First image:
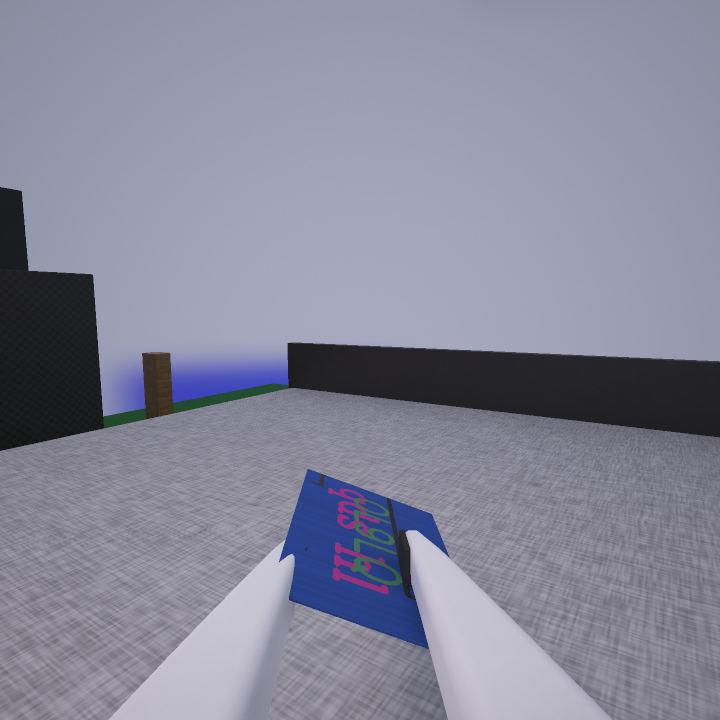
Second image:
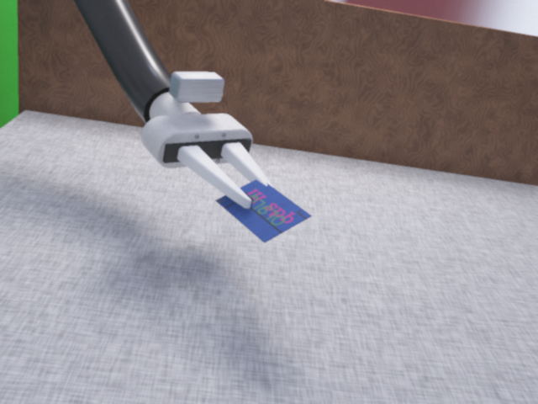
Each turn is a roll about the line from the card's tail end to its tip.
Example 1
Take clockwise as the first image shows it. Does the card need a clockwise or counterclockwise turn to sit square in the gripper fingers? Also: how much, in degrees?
21° counterclockwise
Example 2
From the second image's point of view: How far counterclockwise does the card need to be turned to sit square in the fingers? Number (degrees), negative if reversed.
-21
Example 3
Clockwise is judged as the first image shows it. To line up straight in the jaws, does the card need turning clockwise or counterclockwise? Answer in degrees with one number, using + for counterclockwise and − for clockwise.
21
